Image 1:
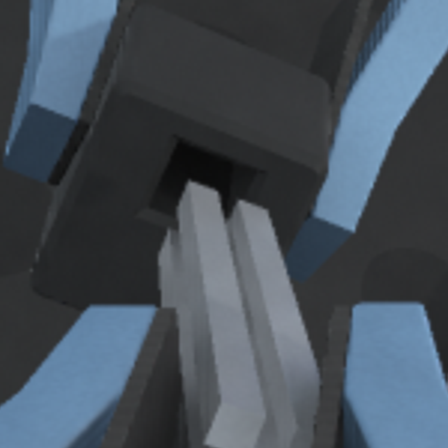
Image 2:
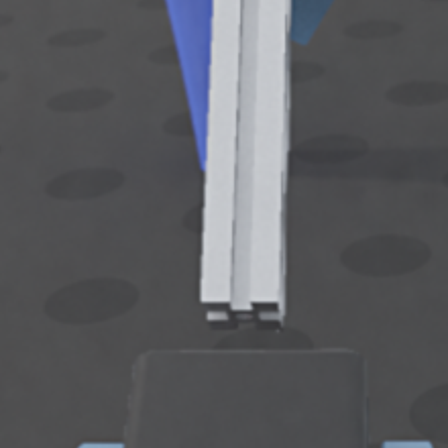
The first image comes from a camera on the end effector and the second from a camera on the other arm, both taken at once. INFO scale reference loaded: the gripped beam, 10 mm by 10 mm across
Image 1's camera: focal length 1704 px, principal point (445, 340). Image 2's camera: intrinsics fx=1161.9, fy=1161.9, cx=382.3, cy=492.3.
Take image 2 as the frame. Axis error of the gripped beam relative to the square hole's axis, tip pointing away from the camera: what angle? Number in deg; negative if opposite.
18

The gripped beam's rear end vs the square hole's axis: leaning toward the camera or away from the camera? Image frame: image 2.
toward

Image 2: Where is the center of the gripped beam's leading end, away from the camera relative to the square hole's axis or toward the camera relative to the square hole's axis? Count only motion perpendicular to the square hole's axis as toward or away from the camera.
toward

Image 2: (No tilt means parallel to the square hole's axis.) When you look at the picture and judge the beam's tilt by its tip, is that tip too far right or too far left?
The tip is too far right.

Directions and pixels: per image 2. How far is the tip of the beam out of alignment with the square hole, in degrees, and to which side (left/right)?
2 degrees, right

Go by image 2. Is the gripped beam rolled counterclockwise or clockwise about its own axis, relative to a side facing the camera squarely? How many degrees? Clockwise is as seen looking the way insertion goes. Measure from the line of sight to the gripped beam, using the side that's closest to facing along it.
6° clockwise
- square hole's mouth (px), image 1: (201, 194)
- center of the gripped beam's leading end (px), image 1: (212, 233)
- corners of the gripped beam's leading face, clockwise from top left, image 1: (188, 180), (267, 209), (236, 284), (158, 256)
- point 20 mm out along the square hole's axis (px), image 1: (189, 280)
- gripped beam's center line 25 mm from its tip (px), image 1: (223, 292)
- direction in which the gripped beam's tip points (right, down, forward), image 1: [-0.17, -0.31, 0.93]
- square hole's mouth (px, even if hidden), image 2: (251, 395)
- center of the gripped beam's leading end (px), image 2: (243, 316)
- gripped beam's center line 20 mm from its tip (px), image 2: (248, 181)
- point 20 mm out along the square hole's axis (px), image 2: (259, 280)
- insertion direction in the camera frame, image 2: [0.00, 0.85, -0.53]
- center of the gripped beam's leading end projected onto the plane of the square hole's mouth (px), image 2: (238, 385)
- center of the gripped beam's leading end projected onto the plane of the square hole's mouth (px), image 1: (218, 185)

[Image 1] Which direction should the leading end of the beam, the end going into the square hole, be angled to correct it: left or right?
right

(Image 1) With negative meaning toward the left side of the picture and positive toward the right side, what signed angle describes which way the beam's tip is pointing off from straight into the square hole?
-4°
